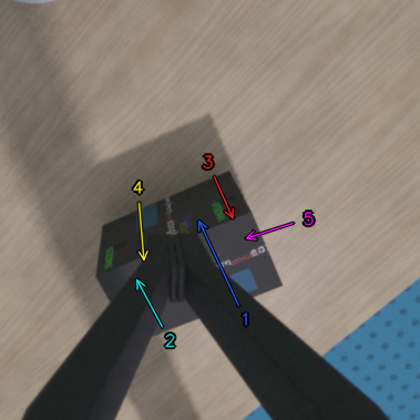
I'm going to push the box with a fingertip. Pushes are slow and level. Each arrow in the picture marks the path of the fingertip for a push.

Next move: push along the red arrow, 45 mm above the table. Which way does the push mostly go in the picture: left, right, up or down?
down

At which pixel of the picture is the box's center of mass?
[184, 252]

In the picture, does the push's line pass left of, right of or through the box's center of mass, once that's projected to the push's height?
Right of it

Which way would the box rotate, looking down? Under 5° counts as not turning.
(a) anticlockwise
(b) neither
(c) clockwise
c
